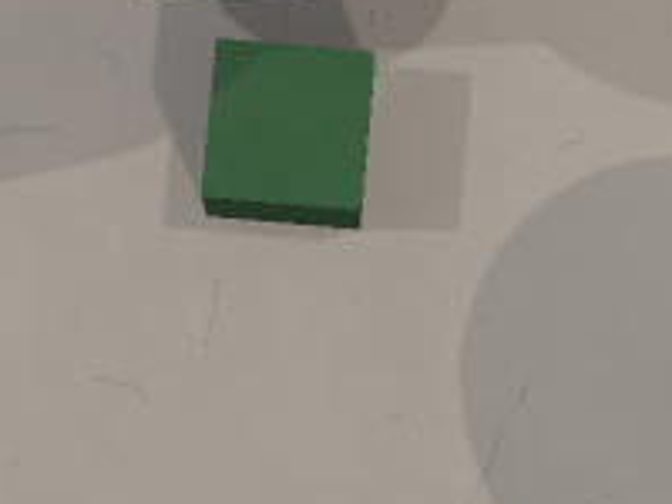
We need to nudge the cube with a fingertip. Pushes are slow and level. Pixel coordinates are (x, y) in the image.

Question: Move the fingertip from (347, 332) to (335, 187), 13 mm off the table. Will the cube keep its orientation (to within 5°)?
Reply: No.
